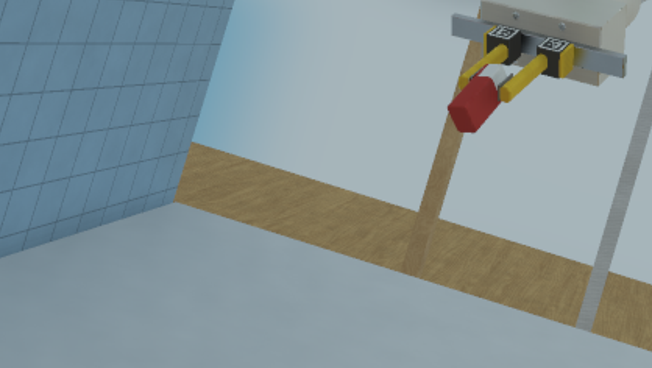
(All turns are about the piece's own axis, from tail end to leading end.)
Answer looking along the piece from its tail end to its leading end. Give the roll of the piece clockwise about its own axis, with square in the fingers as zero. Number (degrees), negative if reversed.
17
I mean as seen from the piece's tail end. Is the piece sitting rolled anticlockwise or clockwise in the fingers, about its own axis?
clockwise
